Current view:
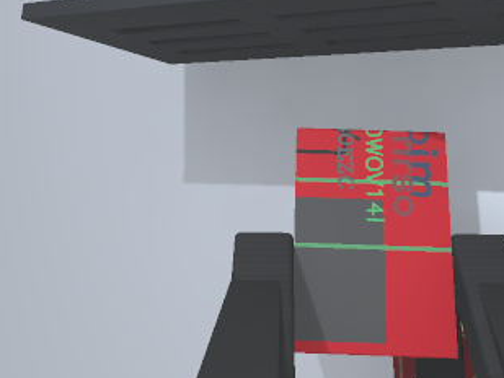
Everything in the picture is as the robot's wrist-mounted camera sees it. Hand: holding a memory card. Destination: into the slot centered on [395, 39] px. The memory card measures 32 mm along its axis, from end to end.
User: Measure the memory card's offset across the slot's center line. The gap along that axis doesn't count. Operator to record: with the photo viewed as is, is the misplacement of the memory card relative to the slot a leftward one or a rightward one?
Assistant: Leftward
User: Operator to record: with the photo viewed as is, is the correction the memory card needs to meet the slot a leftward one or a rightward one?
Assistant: Rightward
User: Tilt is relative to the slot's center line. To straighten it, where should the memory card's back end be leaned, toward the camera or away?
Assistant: It should be leaned away from the camera.
